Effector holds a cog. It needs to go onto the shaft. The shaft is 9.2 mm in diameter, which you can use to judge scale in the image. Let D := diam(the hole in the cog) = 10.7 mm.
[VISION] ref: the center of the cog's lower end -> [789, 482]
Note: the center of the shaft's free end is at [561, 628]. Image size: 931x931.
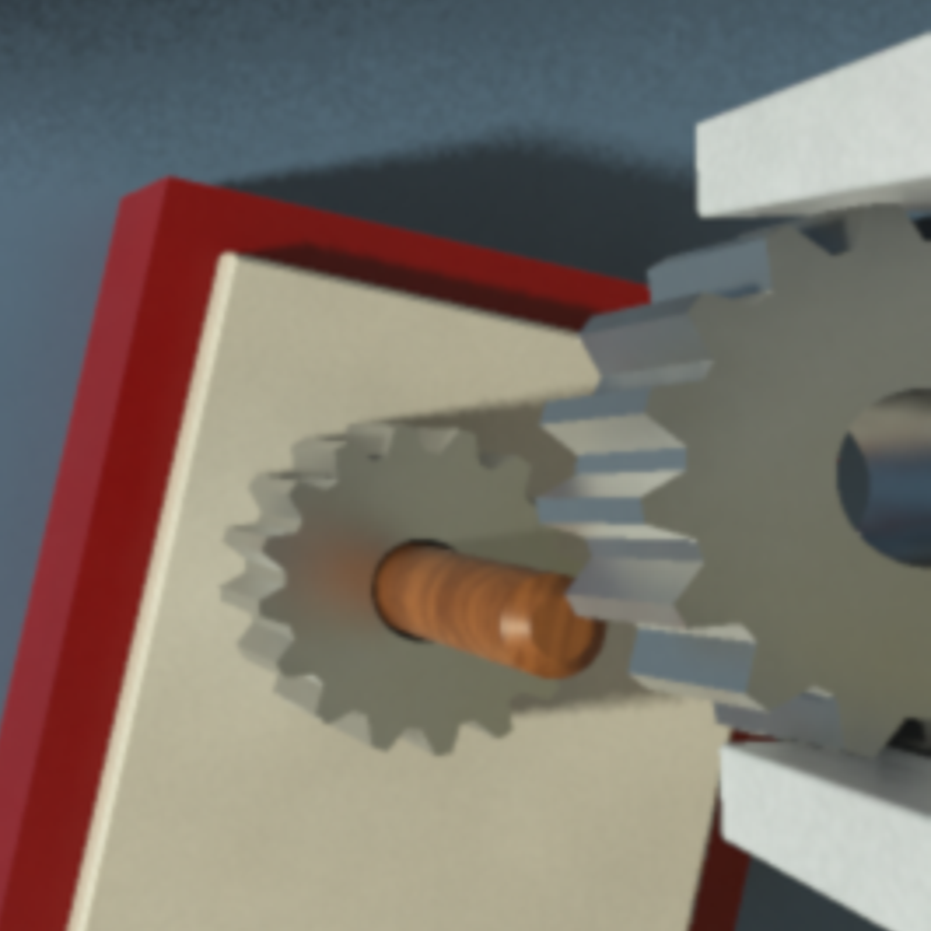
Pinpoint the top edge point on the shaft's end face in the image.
[566, 596]

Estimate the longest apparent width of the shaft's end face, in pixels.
65 px

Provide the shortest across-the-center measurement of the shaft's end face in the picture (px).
63 px

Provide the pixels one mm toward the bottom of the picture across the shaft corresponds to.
11.6

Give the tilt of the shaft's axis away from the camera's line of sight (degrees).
21 degrees

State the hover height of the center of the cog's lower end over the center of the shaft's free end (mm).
44 mm

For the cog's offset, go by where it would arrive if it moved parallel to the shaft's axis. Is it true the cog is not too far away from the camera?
Yes

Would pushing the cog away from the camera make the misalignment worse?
No

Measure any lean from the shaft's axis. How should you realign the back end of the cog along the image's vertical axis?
Tilt it down

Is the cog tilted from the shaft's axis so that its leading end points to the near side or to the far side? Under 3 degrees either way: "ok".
ok
